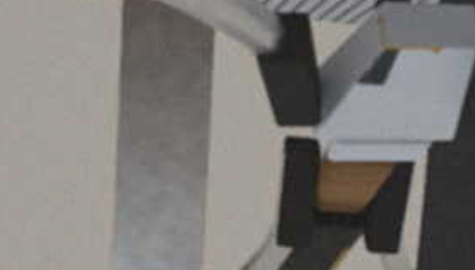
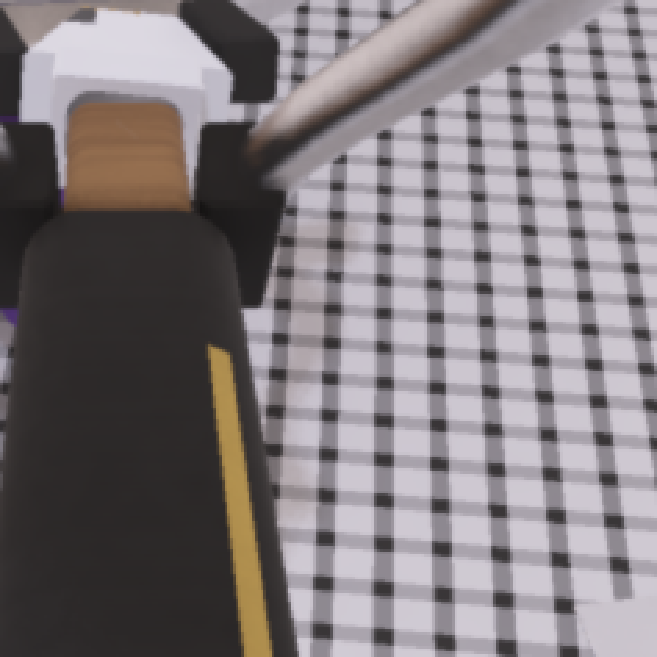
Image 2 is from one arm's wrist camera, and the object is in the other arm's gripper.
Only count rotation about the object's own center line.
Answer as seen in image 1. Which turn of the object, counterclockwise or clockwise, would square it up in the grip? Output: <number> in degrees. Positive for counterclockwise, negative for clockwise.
-4.4

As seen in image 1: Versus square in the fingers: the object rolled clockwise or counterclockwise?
Counterclockwise

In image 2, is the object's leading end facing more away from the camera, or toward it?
Toward

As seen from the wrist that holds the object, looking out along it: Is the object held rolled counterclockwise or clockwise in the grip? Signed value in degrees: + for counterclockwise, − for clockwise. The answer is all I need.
4.4
